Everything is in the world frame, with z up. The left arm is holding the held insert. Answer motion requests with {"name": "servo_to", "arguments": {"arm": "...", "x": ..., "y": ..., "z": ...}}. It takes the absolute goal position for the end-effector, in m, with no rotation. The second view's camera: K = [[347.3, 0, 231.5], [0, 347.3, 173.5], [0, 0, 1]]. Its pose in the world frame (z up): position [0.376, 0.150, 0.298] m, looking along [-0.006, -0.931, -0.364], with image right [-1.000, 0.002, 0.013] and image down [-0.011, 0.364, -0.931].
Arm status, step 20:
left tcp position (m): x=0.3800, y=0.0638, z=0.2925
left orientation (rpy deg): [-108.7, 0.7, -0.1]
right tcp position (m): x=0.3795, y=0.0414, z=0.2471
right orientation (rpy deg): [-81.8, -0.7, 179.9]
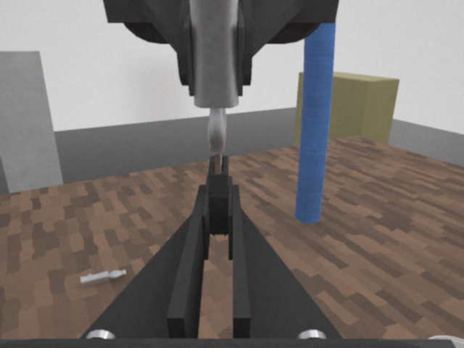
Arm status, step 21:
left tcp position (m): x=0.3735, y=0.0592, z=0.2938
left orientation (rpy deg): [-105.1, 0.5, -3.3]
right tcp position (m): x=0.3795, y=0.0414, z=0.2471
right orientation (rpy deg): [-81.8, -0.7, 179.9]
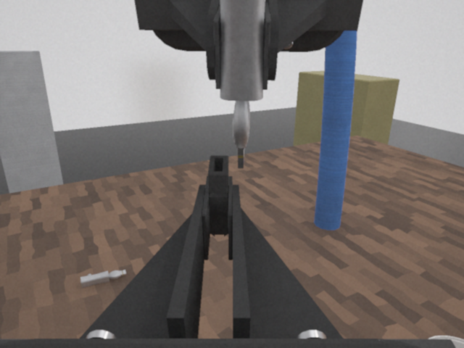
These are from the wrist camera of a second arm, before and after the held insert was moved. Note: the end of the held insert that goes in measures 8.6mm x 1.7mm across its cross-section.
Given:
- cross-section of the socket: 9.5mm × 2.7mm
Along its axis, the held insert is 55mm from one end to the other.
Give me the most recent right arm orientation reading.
[-81.8, -0.7, 179.9]
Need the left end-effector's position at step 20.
x=0.3800, y=0.0638, z=0.2925
